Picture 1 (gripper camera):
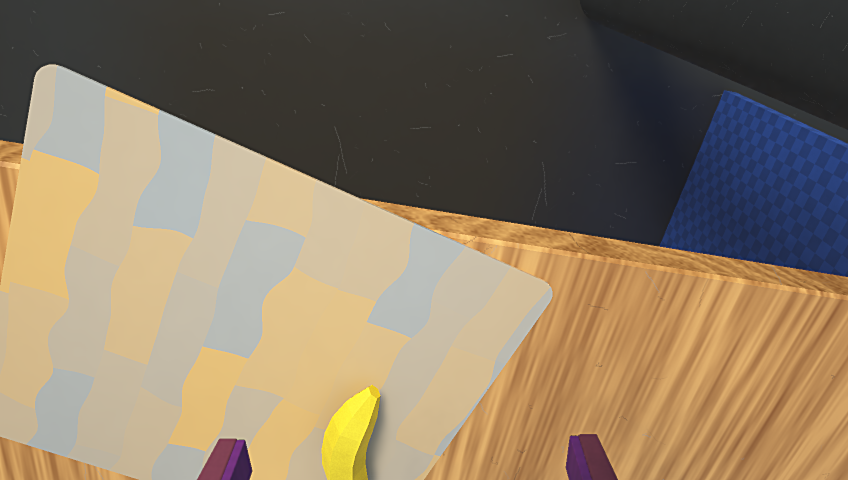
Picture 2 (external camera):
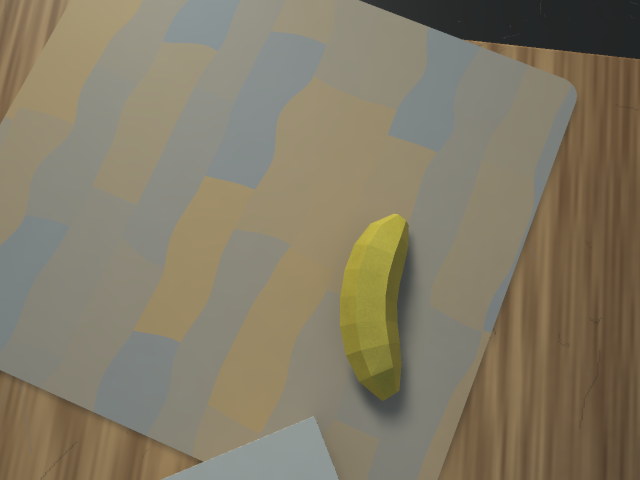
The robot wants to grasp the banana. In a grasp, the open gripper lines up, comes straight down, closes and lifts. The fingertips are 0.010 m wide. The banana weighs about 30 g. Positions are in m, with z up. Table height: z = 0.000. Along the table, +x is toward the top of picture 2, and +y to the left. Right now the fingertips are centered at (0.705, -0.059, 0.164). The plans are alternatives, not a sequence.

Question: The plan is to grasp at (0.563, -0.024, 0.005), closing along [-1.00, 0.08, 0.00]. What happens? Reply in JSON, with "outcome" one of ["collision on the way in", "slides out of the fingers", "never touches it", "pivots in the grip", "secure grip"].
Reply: {"outcome": "collision on the way in"}

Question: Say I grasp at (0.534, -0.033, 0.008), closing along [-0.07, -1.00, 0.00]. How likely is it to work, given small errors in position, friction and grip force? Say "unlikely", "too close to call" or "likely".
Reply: likely

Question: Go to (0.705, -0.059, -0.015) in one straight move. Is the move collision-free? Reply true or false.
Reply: false

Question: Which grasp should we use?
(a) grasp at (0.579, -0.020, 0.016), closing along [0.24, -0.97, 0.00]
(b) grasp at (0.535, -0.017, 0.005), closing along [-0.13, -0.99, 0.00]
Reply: (b)

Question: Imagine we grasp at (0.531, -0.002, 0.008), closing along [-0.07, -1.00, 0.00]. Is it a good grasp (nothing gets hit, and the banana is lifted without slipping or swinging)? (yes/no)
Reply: yes

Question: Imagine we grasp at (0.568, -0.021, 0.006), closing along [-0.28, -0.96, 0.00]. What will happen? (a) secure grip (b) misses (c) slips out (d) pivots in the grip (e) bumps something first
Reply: a

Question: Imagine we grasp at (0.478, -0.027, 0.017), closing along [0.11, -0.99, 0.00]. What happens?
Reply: A finger hits the block on the way in.

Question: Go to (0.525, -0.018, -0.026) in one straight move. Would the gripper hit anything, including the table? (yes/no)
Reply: yes

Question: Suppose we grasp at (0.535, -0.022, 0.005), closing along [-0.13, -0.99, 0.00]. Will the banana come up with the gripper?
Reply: Yes

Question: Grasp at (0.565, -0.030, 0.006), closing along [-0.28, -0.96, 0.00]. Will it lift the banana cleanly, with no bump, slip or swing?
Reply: Yes.
